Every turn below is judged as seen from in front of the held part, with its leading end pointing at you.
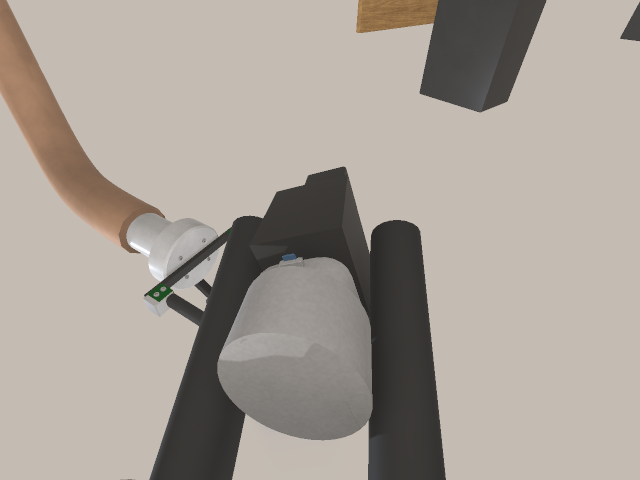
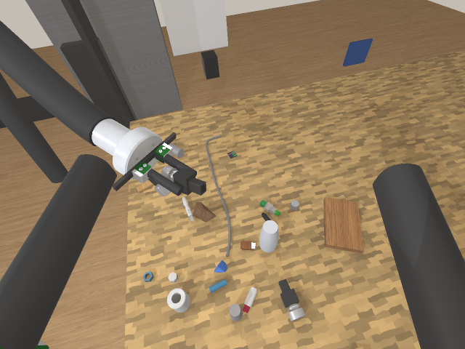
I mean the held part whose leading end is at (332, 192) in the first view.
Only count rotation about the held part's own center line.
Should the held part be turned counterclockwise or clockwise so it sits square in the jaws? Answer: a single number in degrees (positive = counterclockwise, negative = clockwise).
15
